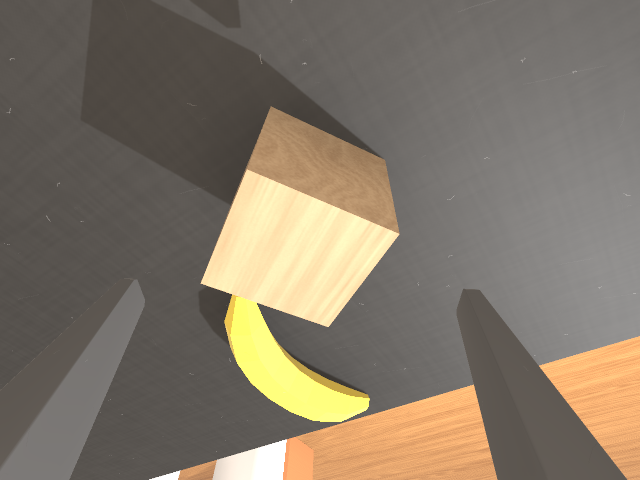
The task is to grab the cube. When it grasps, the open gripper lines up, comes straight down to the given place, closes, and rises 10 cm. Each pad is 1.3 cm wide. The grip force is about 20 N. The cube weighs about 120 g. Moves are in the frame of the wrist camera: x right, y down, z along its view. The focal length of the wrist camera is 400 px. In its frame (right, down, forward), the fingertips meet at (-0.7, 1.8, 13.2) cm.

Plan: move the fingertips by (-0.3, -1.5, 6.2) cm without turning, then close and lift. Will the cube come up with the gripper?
Yes

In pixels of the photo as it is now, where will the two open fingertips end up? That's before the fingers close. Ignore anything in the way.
(192, 243) and (408, 249)
